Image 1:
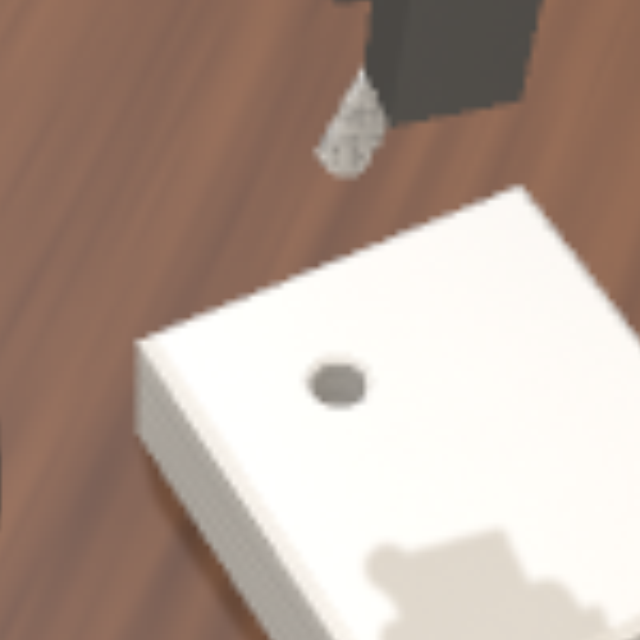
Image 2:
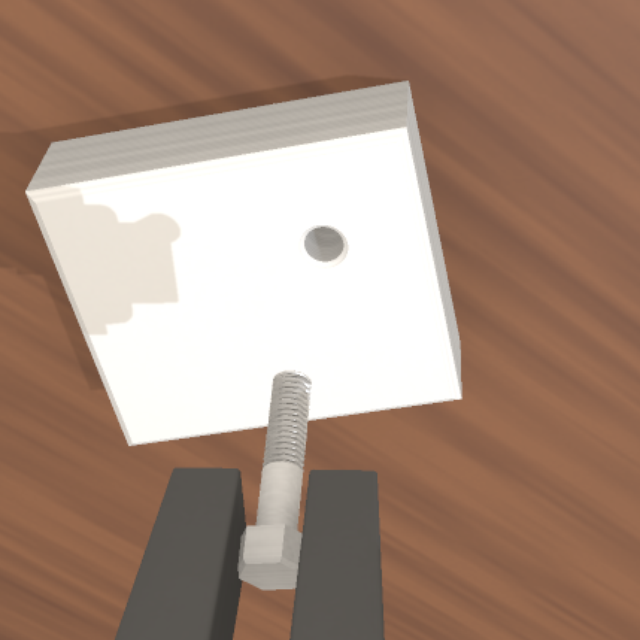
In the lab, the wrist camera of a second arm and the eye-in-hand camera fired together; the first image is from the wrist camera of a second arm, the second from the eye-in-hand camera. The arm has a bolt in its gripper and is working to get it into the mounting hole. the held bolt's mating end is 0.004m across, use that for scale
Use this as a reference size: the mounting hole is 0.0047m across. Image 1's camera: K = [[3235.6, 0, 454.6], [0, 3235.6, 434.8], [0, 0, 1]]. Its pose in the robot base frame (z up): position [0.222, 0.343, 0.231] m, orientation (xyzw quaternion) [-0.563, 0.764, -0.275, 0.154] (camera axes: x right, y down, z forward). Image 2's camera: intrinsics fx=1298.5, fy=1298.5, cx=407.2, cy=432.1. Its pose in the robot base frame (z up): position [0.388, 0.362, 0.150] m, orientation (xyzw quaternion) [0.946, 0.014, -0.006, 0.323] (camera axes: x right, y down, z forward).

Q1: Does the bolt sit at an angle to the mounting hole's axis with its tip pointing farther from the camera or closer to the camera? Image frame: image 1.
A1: Closer
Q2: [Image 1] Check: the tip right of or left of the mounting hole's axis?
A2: Left
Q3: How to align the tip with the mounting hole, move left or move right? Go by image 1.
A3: Right
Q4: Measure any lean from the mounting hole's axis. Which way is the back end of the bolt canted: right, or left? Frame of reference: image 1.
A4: It's canted right.
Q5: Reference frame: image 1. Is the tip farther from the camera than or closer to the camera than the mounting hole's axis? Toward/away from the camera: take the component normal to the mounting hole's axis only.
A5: Closer
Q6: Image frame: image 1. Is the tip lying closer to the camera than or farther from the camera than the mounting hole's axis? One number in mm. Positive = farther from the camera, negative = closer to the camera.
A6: -1.5
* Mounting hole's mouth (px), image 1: [339, 381]
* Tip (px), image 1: [340, 159]
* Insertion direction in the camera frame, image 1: [-0.07, 0.59, 0.80]
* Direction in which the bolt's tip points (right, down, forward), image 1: [-0.40, 0.62, 0.68]
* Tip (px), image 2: [292, 380]
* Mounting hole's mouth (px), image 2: [323, 246]
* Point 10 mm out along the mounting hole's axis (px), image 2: [317, 290]
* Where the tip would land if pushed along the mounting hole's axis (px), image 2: [315, 234]
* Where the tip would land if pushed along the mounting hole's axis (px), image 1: [324, 394]
